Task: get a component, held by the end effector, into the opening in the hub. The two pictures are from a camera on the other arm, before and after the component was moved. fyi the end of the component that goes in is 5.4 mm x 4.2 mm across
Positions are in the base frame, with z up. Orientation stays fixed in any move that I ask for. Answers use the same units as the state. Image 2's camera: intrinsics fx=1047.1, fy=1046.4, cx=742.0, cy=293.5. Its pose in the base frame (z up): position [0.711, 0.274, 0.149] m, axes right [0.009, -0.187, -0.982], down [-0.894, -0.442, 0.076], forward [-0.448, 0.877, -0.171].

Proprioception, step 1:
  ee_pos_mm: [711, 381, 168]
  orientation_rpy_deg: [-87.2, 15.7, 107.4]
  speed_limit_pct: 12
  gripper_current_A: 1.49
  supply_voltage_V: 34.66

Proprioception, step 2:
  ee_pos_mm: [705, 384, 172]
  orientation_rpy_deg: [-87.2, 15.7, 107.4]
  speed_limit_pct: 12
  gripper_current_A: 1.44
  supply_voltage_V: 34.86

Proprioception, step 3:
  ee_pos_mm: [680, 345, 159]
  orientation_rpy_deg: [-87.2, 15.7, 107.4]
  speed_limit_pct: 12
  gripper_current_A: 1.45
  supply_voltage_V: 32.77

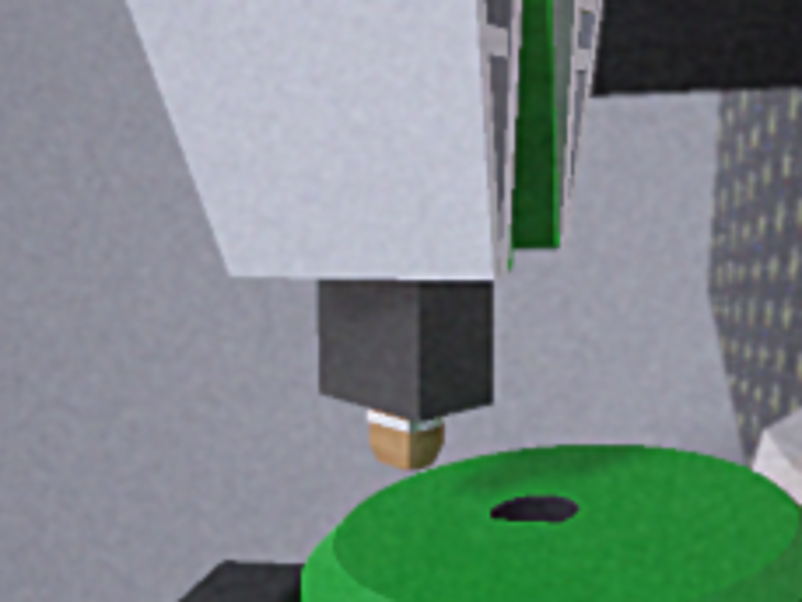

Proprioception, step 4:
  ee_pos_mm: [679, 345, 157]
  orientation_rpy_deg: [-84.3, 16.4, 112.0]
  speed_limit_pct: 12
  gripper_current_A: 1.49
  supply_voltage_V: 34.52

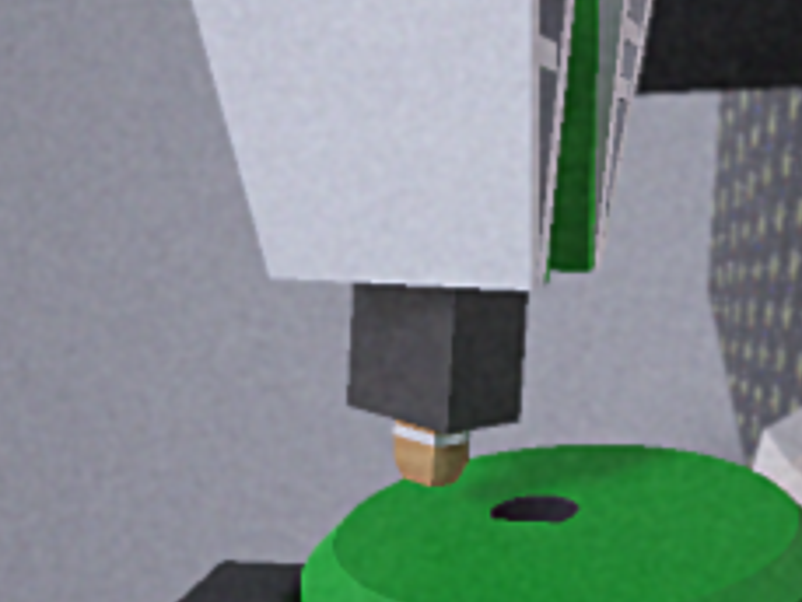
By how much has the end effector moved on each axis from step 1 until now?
[-32, -36, -11]
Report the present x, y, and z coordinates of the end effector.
[679, 345, 157]
